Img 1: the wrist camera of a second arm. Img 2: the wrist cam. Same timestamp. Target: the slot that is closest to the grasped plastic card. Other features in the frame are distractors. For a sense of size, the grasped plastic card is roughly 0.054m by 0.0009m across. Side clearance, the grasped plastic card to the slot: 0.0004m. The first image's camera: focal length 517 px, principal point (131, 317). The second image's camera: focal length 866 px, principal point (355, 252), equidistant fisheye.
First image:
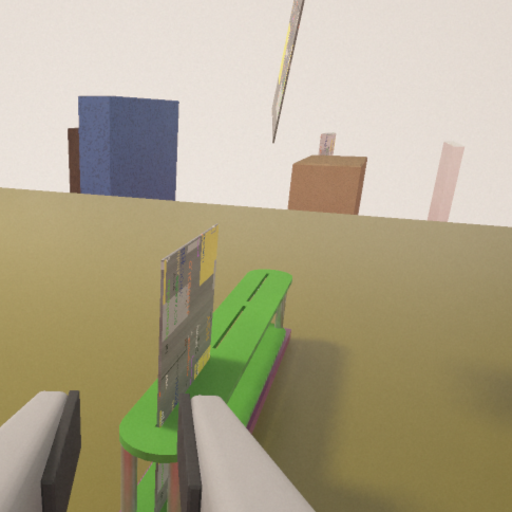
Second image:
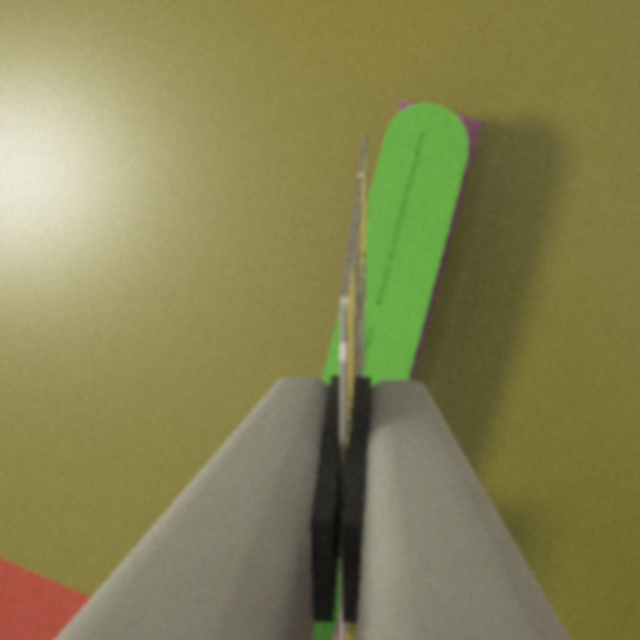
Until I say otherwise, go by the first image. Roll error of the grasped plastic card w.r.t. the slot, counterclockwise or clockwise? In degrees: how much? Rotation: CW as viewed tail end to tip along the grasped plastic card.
counterclockwise, 13°
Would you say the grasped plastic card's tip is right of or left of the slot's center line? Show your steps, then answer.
Tip at (273, 124), slot at (258, 286)
Gap along the axis ≈ 83.5 mm
Pushed straight in, it lands at (256, 289)
Its miss has a component of 1.8 px left
Scale that way ≈ 1.89 px/mm
Offset = 1.8 / 1.89 = 1.0 mm
So: left
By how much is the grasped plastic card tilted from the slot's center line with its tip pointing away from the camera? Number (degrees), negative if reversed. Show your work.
If it were straight, the grasped plastic card would be seen about 89° from end-on
It's seen about 73° from end-on
Its tail end leans 89 - 73 = 16° towards the camera, so its tip points away from the camera
So: 16
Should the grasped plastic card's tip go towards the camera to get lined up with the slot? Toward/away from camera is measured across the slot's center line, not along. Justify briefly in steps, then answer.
Tip at (273, 124), slot at (258, 286)
Gap along the axis ≈ 83.5 mm
Pushed straight in, it lands at (256, 289)
Its miss has a component of 3.5 px towards the camera
Scale that way ≈ 0.55 px/mm
Offset = 3.5 / 0.55 = 6.4 mm
So: no
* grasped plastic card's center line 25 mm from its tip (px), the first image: (284, 67)
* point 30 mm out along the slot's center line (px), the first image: (264, 232)
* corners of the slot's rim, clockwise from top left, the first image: (266, 273), (269, 273), (249, 301), (246, 300)
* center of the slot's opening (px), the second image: (401, 219)
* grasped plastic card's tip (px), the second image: (364, 259)
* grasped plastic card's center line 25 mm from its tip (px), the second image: (360, 307)
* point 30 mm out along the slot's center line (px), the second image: (393, 222)
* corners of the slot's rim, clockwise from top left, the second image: (420, 134), (426, 135), (382, 303), (376, 302)
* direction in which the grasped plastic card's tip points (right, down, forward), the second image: [0.04, -0.35, 0.94]
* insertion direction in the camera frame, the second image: [0.13, -0.07, 0.99]
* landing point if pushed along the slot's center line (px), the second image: (396, 239)
